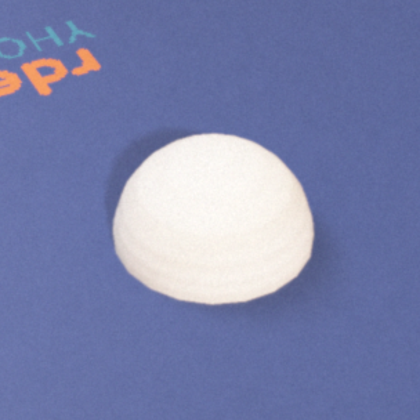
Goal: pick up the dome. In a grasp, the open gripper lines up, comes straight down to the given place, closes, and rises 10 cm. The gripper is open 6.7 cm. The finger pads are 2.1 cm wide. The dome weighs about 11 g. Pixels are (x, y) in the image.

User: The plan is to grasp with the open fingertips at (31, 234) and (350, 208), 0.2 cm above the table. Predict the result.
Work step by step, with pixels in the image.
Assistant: Way in: clear.
The fingers overlap it by 1.8 cm from their tips.
Width at the pads: 4.0 cm
Once gripped, the pads press on it about 5° from head-on.
Weight: about 11 g
Center of mass: (213, 205), 0.2 cm horizontally from the middle of where it's gripped
The pads can hold that.
Answer: It's held firmly, and lifts cleanly.
